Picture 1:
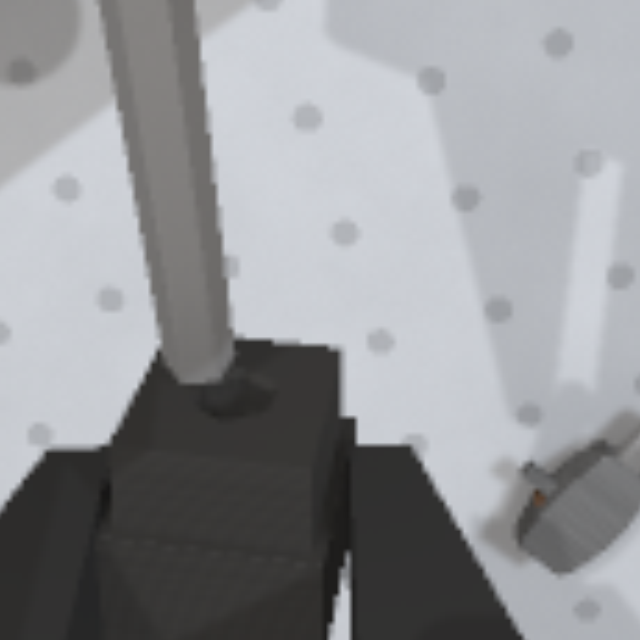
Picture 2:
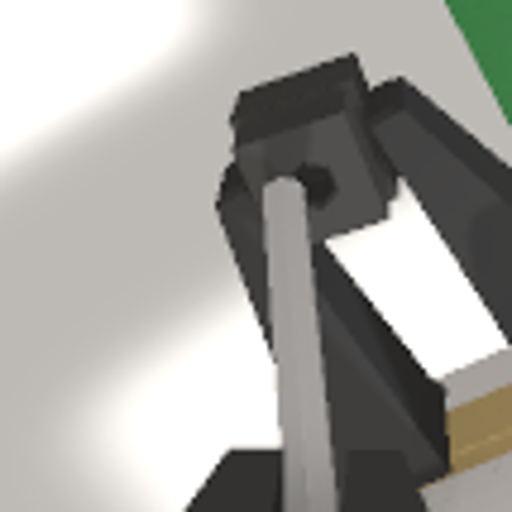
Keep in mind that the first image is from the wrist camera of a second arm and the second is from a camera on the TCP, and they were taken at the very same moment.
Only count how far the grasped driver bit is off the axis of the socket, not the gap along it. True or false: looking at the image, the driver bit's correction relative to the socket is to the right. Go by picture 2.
True
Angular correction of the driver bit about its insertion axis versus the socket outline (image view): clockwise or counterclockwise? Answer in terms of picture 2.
counterclockwise
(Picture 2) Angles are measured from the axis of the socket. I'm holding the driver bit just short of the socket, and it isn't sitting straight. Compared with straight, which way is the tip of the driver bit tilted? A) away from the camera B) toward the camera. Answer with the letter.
B
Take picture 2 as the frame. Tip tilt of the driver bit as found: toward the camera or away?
As found, the tip is tilted 17° toward the camera.
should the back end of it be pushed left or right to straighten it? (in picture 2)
left
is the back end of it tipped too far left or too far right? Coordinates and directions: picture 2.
right
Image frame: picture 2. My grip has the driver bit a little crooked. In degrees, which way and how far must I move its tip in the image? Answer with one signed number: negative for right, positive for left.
-13°
